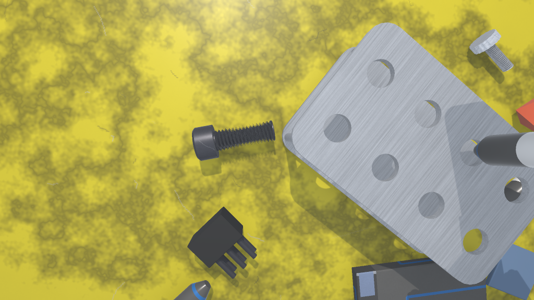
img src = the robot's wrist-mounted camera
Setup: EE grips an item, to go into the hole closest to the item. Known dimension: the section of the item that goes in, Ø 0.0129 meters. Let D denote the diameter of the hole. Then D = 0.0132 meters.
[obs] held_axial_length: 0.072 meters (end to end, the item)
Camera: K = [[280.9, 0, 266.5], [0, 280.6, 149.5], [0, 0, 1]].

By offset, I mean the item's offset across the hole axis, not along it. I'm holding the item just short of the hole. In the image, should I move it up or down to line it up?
down

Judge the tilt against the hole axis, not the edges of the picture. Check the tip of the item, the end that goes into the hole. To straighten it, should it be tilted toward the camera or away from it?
Toward the camera

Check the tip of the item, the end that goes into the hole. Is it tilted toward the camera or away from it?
Away from it

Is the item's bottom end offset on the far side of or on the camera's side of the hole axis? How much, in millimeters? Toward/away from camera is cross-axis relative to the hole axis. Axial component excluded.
camera's side, 3.6 mm

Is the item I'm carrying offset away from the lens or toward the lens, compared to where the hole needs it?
It's offset toward the lens.

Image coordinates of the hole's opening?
(473, 152)

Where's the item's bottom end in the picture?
(479, 150)

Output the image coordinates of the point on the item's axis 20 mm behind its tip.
(519, 149)

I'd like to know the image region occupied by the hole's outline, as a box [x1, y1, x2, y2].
[460, 139, 486, 166]

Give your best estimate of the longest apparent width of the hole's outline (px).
28 px

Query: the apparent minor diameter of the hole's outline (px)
26 px

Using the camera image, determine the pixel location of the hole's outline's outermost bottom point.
(471, 166)

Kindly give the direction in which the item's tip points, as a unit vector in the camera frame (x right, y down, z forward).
[-0.01, 0.01, 1.00]

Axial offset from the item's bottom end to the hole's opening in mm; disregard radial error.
7.4 mm

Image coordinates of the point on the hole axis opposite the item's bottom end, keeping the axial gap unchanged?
(486, 154)

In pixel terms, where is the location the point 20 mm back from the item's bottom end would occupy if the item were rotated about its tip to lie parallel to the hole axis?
(522, 153)
